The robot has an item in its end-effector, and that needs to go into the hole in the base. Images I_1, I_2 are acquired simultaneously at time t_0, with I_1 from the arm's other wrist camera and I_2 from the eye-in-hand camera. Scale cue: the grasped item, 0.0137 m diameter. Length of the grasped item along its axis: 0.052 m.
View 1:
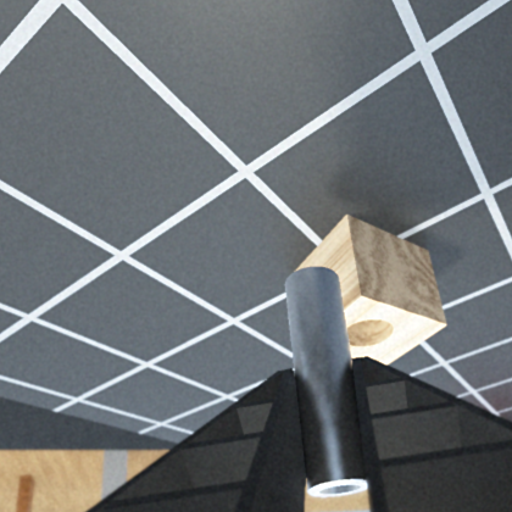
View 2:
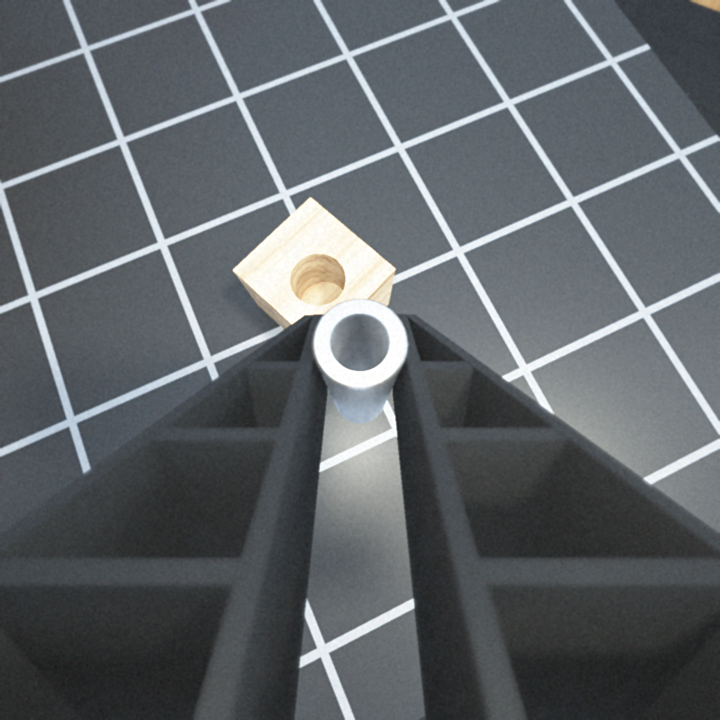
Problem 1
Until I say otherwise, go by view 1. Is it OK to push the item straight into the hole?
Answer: No. Shift the item 13 mm right and 35 mm away from the camera. Then guide it straight in.

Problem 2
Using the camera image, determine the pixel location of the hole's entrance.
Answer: (367, 333)

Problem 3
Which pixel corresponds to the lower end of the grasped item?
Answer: (312, 283)

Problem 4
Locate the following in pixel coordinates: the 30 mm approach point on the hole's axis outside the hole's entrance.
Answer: (383, 421)

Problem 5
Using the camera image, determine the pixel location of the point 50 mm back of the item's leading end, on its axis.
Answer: (338, 480)

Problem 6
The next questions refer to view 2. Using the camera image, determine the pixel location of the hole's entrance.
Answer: (317, 279)

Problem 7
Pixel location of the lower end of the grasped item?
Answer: (360, 397)

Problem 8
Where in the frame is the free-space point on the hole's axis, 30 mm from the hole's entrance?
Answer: (304, 224)

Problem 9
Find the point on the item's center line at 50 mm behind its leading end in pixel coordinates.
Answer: (359, 345)

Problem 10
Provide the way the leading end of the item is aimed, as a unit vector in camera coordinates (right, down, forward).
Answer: [0.00, 0.24, 0.97]

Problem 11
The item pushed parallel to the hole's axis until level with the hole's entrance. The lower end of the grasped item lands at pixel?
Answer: (360, 399)

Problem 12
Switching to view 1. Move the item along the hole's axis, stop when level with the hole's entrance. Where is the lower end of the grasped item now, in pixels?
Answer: (310, 271)

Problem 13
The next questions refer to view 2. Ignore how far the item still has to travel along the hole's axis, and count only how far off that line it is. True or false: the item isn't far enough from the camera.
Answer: True

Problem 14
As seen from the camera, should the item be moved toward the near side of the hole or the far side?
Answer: far
